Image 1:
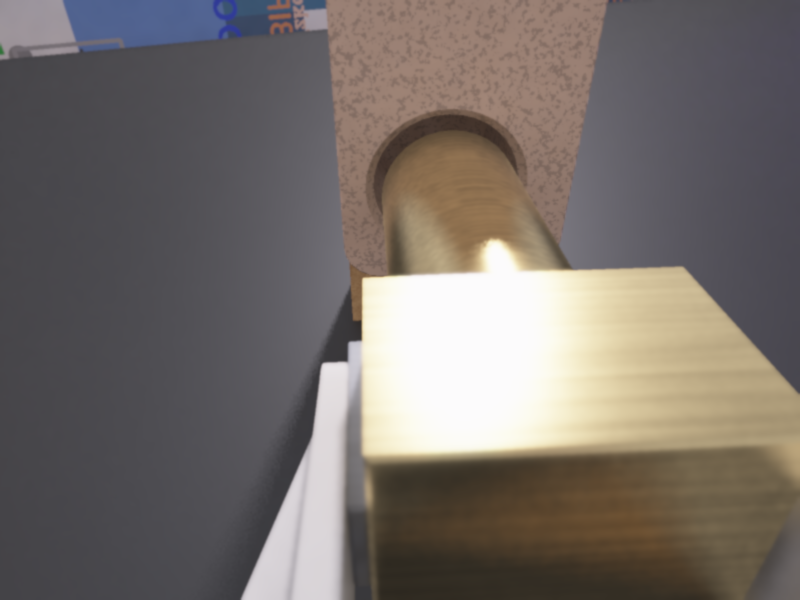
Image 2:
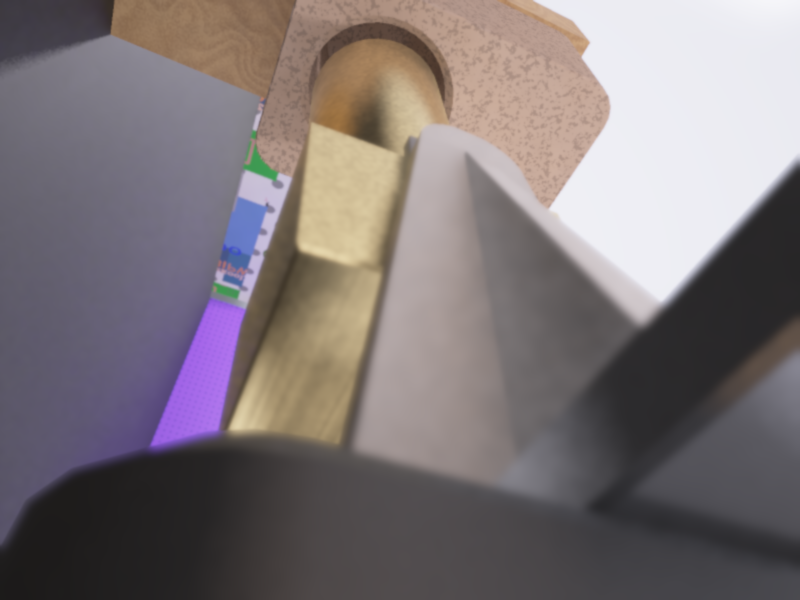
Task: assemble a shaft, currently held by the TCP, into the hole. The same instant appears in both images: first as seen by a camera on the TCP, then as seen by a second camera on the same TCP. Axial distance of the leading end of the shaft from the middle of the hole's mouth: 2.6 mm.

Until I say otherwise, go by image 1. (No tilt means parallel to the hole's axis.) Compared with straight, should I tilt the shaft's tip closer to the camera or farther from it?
Closer to the camera.
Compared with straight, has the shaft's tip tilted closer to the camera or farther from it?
Farther from the camera.
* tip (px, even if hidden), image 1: [448, 193]
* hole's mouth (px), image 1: [446, 188]
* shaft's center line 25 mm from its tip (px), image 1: [463, 242]
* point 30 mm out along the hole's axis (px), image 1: [464, 259]
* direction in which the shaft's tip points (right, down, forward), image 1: [-0.05, -0.54, 0.84]
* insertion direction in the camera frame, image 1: [-0.05, -0.62, 0.79]
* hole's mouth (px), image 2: [376, 97]
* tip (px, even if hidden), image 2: [375, 101]
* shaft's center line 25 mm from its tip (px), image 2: [379, 146]
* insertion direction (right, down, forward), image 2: [0.03, -0.62, 0.79]
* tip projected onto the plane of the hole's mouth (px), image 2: [376, 97]
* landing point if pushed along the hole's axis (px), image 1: [446, 188]
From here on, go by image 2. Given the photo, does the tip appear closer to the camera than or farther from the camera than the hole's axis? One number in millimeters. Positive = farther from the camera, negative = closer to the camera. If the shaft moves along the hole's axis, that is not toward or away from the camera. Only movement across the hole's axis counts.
0.0
